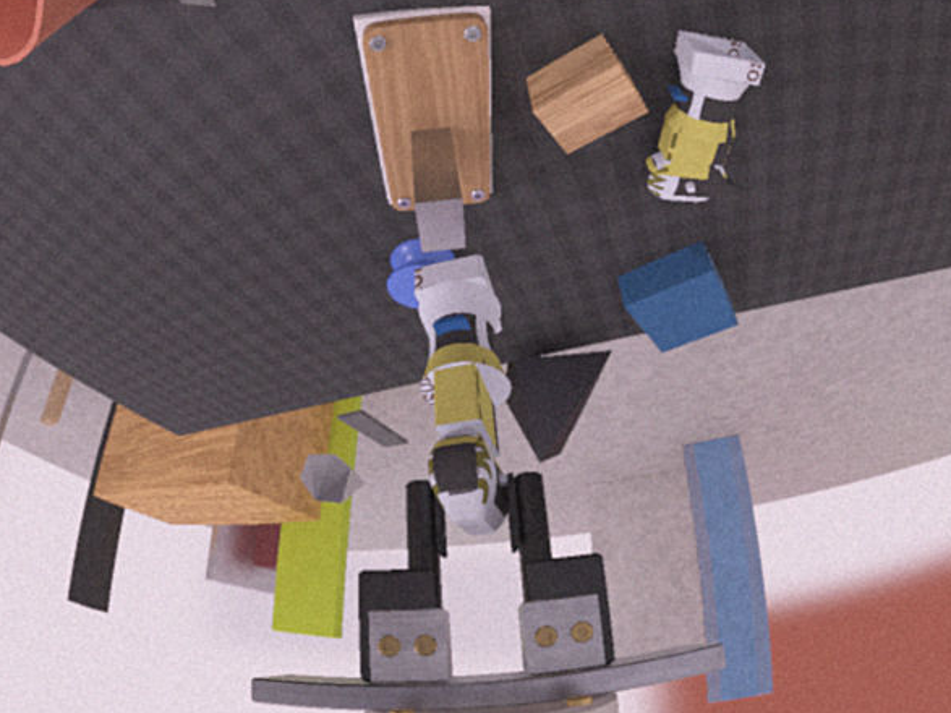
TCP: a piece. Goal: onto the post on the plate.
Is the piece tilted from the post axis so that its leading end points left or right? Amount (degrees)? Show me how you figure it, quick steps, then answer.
Leading end at (458, 289)
50 mm back along its center line: (469, 439)
If it were straight, that would be at (478, 438)
The difference has a component of 8.4 px left
At about 3.86 px/mm, that's 8.4 / 3.86 = 2.2 mm
Its back end leans asin(2.2 / 50) = 3° that way, so its leading end points right
=> right, 3°
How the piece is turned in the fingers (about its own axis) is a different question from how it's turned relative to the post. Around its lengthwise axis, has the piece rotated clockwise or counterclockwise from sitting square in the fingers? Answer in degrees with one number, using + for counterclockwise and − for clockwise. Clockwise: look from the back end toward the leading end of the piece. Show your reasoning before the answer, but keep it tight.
Across its leading end, its midline runs from (427, 296) to (490, 283)
Square in the fingers, that would run from (425, 292) to (491, 287)
So it's rolled about 12° counterclockwise
=> +12
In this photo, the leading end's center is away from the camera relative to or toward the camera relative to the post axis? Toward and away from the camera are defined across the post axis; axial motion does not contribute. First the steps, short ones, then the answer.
Leading end at (458, 289), post at (441, 226)
Gap along the axis ≈ 25.2 mm
Pushed straight on, it lands at (451, 234)
Its miss has a component of 8.8 px away from the camera
Scale that way ≈ 2.12 px/mm
Offset = 8.8 / 2.12 = 4.2 mm
=> away
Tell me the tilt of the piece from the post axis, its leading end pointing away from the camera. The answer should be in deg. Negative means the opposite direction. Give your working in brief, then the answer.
If it were straight, the piece would be seen about 50° from end-on
It's seen about 50° from end-on
Its back end leans 50 - 50 = 0°
=> 0
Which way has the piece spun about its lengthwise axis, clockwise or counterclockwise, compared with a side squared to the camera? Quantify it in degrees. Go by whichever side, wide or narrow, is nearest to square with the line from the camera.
counterclockwise, 12°
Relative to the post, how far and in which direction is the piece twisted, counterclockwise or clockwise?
It's twisted 12° counterclockwise.
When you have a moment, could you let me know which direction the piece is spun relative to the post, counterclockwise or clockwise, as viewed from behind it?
Counterclockwise
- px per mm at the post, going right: 3.0
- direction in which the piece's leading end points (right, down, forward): [-0.06, -0.87, 0.49]
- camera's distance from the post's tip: 17.2 cm
